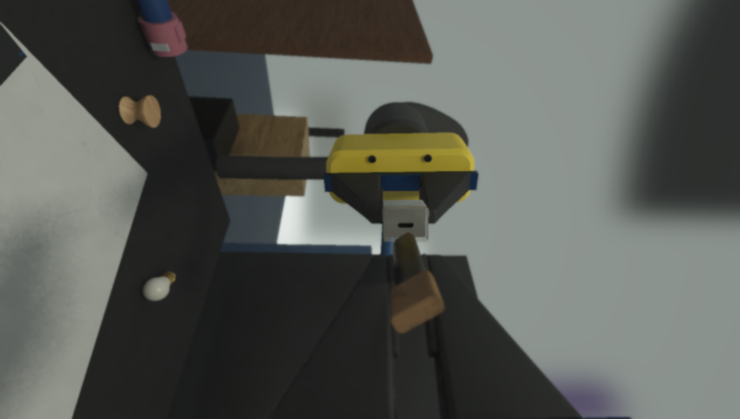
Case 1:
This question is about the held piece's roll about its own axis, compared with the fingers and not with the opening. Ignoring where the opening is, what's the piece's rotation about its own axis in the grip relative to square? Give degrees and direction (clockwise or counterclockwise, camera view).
30.6° counterclockwise

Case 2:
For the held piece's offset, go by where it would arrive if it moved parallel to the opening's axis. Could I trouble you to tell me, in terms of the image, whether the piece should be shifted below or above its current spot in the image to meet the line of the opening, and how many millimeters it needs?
Below, 0.9 mm

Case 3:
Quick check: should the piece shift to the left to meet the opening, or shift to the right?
It should shift to the right.

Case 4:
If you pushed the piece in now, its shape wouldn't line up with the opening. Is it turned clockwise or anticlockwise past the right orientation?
It's turned anticlockwise past it.

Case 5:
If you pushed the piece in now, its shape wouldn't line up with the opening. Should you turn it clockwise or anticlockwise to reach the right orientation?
Turn it clockwise.
